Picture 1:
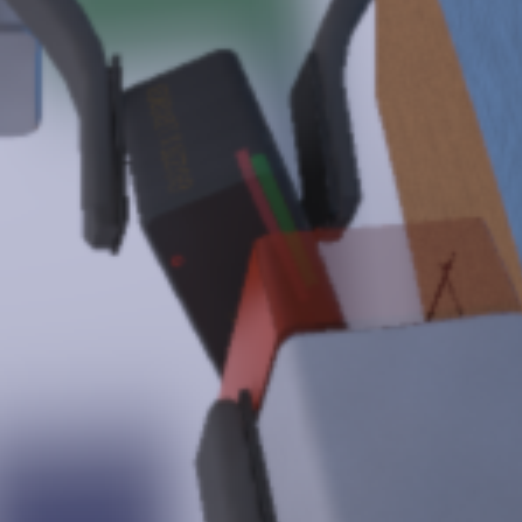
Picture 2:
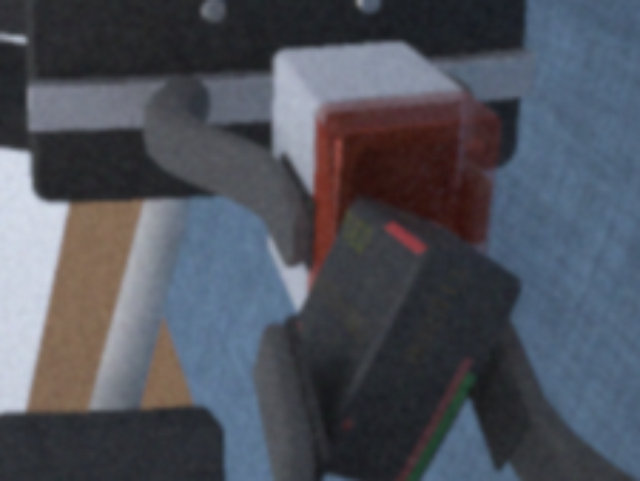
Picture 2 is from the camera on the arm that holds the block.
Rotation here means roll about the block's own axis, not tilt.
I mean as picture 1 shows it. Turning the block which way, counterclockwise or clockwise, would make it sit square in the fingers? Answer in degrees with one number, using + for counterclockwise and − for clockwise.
-26
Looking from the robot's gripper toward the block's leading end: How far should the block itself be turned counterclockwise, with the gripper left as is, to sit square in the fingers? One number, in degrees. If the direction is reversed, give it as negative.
26
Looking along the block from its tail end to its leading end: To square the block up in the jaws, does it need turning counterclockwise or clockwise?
counterclockwise
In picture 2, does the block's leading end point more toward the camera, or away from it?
away
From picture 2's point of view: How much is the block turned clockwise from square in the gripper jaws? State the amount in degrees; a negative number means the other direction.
26
